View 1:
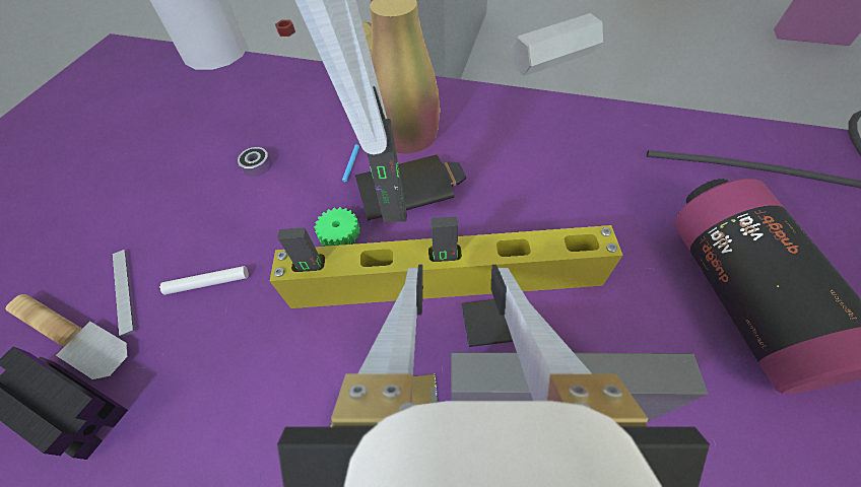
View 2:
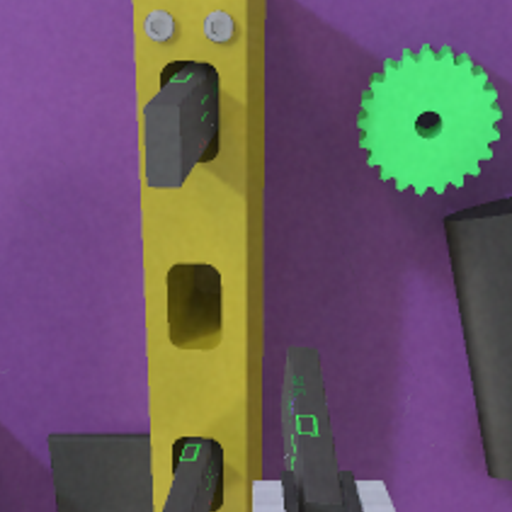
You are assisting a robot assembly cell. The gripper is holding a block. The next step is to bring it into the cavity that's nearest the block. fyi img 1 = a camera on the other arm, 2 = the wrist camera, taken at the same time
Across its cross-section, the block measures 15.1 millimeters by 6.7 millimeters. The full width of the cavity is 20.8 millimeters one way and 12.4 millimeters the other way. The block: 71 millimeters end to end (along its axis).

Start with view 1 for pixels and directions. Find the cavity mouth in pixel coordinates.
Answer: (376, 257)

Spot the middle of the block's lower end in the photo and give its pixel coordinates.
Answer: (395, 218)

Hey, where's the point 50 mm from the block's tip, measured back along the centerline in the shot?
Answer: (382, 155)

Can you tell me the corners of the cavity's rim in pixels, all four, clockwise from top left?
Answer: (360, 250), (393, 248), (393, 265), (359, 267)

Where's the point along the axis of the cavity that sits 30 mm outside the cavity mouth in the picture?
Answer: (368, 230)

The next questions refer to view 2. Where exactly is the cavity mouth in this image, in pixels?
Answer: (194, 307)

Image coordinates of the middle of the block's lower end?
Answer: (299, 378)

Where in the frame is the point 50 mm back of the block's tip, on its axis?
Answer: (312, 483)

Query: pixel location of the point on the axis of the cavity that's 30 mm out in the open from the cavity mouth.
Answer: (172, 359)

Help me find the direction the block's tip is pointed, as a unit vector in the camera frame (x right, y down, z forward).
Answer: [0.00, -0.41, 0.91]

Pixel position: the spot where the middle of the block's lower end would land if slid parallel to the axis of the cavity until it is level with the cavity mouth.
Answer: (301, 364)

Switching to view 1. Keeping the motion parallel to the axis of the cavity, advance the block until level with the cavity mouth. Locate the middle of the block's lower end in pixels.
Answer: (396, 225)

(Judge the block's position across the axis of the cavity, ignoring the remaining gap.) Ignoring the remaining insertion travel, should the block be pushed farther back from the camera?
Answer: No.

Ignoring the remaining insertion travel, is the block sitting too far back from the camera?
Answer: Yes.

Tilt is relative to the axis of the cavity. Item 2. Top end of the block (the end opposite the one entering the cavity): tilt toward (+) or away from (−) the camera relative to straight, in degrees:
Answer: -7°

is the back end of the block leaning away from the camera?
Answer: yes

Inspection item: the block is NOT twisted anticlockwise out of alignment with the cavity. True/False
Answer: True

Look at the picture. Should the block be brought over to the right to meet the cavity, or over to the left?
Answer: left

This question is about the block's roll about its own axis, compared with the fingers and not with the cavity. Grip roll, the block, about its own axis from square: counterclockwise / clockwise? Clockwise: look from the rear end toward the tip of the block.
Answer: clockwise

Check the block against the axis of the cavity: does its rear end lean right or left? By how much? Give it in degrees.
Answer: 0 deg

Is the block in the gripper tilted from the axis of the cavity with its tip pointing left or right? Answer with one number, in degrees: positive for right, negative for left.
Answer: 0
